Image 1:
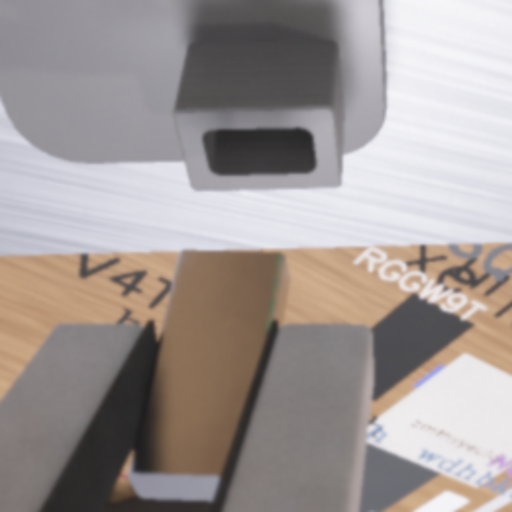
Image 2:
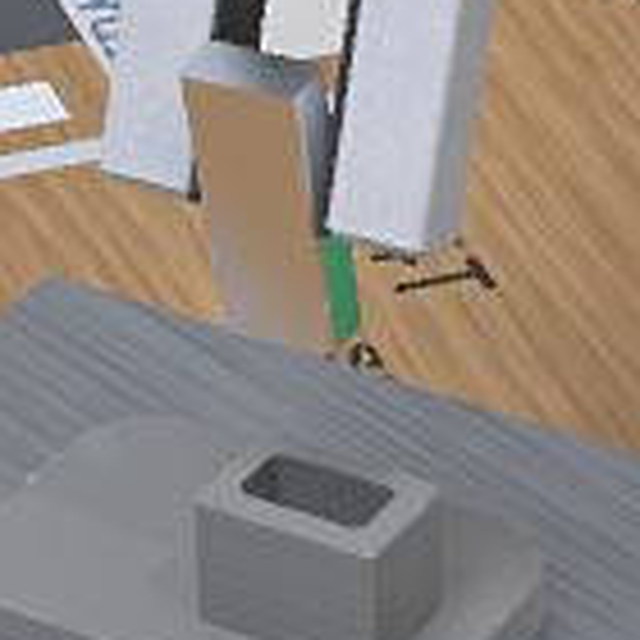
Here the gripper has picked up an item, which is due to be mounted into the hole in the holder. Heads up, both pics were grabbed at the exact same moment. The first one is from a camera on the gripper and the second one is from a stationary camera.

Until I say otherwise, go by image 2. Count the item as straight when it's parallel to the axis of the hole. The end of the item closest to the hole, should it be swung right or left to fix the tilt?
It should be swung left.

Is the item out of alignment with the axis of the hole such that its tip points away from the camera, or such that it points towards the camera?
away

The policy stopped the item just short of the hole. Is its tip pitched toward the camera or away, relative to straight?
Its tip is pitched away from the camera.

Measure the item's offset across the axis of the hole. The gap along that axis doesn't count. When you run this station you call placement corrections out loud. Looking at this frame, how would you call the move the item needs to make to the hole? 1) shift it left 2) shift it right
2

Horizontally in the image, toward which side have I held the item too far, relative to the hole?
The left.

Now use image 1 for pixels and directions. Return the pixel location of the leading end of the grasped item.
(235, 266)

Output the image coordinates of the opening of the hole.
(260, 152)

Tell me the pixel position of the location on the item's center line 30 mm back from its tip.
(195, 474)

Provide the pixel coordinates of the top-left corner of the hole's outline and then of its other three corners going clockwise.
(199, 129), (312, 127), (318, 173), (210, 176)

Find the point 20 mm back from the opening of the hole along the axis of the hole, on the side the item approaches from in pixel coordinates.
(248, 251)

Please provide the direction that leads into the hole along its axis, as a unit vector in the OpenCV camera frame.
[-0.03, -0.76, 0.65]

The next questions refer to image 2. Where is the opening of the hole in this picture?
(317, 491)

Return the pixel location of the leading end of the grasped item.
(293, 324)

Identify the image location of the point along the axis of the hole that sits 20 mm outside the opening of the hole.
(314, 333)

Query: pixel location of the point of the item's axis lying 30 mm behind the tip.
(252, 83)

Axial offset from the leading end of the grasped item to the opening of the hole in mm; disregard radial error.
21.3 mm

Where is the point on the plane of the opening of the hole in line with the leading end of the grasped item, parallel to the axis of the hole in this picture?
(297, 492)

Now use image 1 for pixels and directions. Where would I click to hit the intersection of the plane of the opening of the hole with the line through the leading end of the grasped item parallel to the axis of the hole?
(249, 159)

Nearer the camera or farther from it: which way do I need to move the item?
Nearer the camera.
